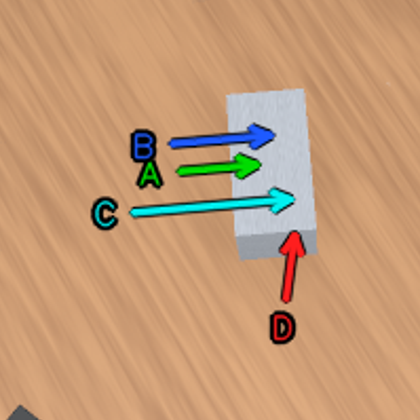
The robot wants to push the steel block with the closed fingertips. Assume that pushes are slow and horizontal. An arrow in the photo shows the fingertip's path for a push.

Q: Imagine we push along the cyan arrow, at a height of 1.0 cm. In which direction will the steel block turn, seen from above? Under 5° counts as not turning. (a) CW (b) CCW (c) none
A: b
